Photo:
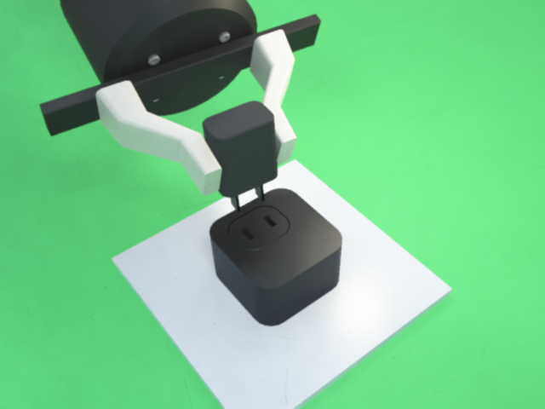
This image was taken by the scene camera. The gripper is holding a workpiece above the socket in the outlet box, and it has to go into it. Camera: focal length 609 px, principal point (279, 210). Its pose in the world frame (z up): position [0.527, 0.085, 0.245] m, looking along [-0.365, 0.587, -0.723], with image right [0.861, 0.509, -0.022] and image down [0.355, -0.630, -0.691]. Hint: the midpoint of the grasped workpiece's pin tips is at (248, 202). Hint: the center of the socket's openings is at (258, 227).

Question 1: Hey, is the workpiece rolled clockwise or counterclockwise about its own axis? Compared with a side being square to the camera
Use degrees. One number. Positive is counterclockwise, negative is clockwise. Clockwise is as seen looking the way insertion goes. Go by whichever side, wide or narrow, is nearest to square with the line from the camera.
24
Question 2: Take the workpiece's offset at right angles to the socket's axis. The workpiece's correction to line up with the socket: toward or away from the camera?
Toward
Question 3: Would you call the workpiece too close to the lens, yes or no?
No
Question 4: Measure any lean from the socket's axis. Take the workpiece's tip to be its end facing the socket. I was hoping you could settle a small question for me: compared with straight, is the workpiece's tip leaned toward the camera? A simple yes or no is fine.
Yes
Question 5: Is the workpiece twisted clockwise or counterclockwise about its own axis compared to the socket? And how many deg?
clockwise, 7°
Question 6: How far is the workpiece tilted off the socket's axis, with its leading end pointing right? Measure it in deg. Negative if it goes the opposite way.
1
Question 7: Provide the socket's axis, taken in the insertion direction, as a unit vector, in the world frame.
[0.00, 0.00, -1.00]
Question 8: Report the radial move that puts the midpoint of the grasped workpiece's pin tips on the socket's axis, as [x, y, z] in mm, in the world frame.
[8.0, -4.1, 0.0]
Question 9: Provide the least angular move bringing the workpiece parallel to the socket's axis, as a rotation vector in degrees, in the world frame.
[0, 2, 0]
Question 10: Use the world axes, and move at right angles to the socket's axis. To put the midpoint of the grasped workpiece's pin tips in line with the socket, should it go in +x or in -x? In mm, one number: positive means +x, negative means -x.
8.0
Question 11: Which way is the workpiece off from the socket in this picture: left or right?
left
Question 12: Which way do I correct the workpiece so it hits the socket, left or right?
right
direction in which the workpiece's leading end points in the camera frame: [0.05, 0.71, 0.70]
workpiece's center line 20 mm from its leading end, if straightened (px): (245, 170)
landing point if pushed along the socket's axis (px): (249, 215)
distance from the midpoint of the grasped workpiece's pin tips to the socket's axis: 9.0 mm
